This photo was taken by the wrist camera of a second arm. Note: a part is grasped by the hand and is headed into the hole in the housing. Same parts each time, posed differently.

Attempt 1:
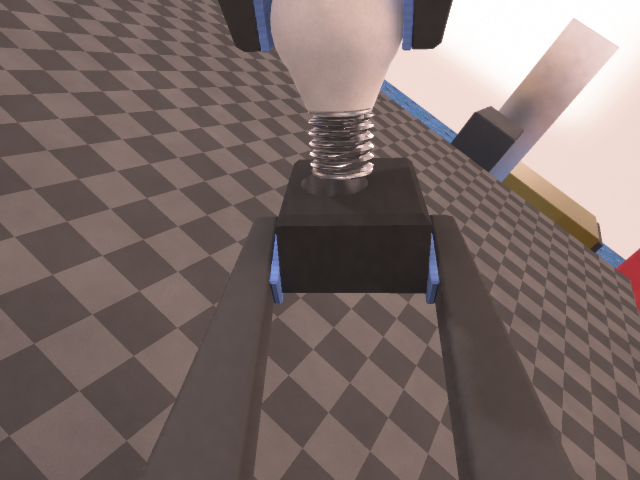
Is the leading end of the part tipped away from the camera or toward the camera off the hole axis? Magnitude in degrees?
7° toward
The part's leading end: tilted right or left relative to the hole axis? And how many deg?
1° right
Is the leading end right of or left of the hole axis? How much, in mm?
2.2 mm right
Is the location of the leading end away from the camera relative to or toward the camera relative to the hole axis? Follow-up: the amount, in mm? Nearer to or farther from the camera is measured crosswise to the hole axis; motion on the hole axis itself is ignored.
1.1 mm toward

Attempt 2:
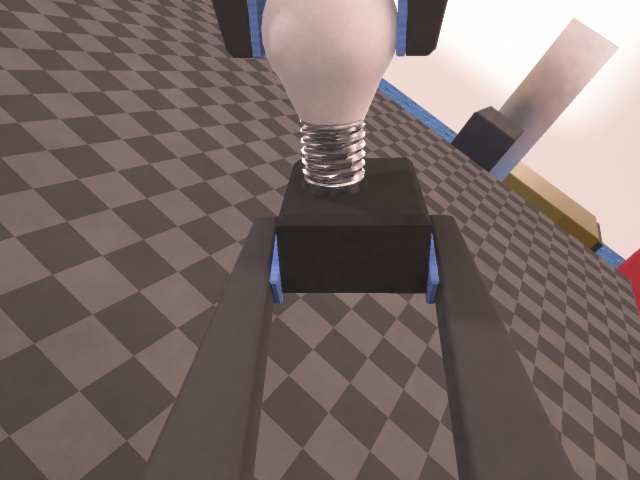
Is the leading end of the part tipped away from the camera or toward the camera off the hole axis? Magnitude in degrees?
0°
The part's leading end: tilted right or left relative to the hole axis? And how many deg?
0°
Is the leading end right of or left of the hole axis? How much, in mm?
0.0 mm
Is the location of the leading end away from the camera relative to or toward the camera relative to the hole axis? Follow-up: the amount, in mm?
0.0 mm

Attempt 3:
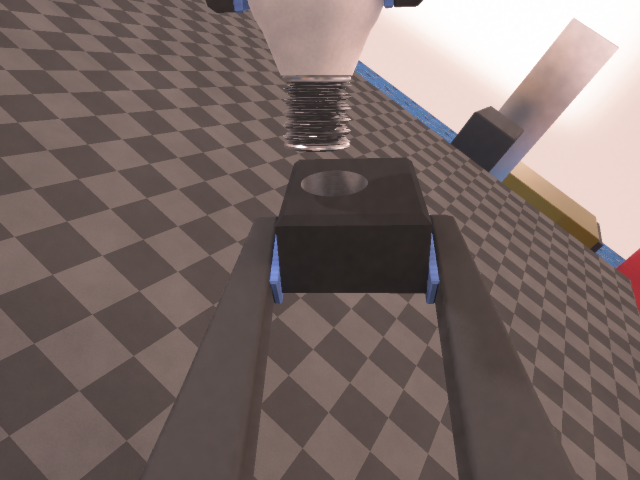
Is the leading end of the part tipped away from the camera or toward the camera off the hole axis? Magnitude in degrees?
11° toward
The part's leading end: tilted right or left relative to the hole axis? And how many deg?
2° left
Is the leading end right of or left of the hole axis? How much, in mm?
4.2 mm left
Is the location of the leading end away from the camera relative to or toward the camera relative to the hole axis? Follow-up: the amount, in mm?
6.1 mm toward

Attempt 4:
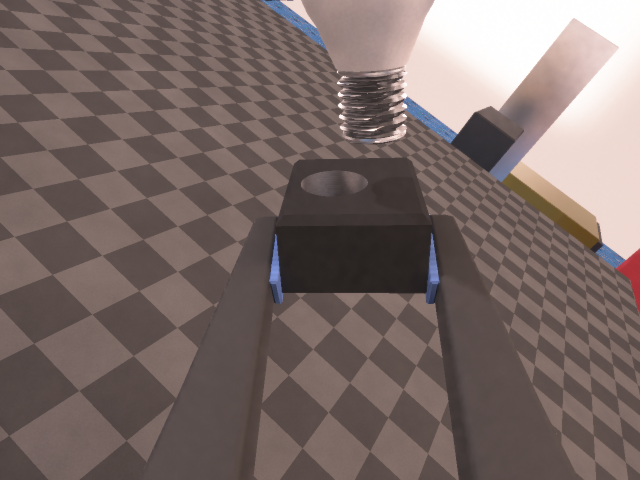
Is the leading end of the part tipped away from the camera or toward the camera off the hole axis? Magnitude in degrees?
1° toward
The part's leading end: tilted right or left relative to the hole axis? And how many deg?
2° right
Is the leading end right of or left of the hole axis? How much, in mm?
10.4 mm right
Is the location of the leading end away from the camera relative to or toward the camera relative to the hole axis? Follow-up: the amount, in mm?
1.6 mm toward

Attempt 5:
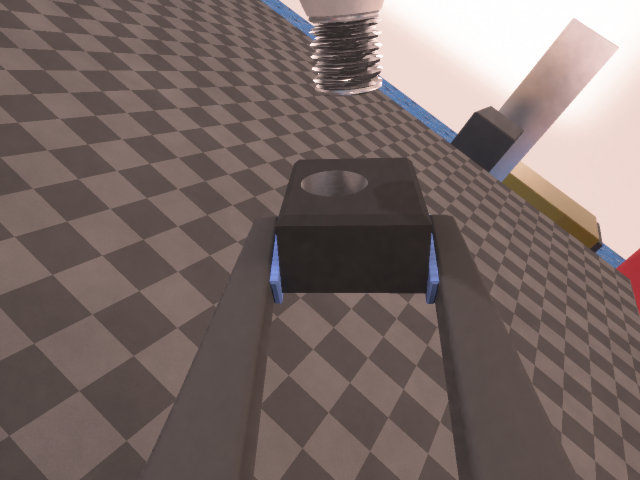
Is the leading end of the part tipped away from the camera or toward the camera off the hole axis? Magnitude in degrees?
0°
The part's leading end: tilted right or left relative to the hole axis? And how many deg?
3° right
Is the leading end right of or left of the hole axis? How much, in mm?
4.1 mm right
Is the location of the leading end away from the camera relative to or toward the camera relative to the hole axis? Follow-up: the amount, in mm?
1.8 mm toward

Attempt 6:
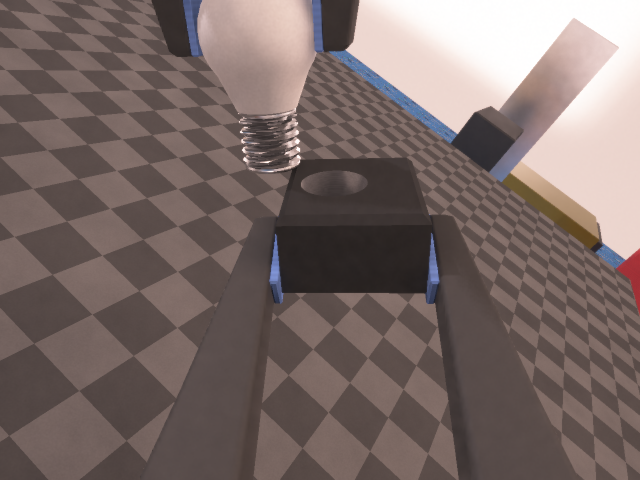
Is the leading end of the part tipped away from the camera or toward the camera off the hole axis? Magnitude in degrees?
2° toward
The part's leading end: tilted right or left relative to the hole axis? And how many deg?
1° right
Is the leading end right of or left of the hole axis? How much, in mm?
17.1 mm left
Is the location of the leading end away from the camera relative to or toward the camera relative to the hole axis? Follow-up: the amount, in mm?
15.0 mm away

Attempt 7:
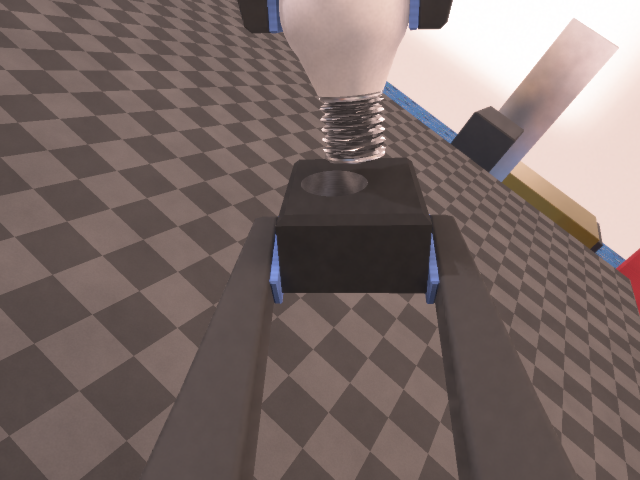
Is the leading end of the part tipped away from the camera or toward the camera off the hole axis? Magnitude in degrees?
6° toward
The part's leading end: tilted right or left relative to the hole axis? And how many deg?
3° right
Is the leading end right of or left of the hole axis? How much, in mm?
5.8 mm right
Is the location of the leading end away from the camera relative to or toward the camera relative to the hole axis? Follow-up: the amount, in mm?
3.4 mm away

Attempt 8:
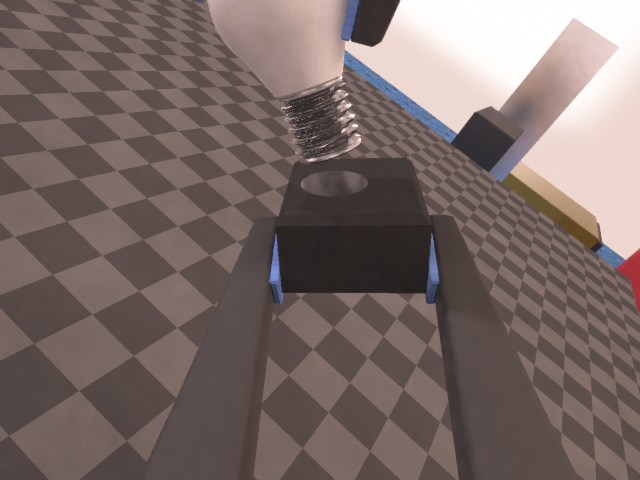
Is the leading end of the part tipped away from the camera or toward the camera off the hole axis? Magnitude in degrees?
6° toward
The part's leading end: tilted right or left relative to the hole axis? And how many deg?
16° right
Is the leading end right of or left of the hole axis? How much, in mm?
0.8 mm left
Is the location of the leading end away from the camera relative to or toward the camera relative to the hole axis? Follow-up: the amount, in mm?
6.1 mm toward
